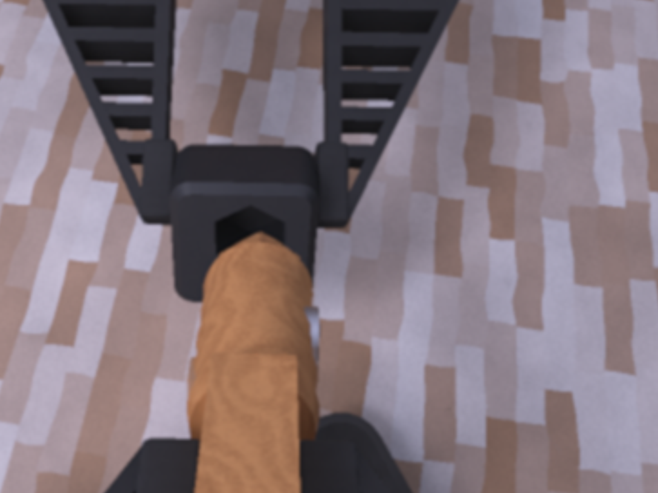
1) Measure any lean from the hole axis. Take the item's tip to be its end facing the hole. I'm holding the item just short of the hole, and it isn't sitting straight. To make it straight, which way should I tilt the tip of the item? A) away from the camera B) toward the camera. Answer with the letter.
B
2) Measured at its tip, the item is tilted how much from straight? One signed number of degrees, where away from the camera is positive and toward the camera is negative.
+6°
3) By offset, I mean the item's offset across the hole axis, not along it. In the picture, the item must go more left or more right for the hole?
More left
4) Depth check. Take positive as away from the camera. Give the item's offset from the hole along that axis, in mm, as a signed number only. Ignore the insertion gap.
-18.2
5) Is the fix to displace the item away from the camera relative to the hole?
Yes
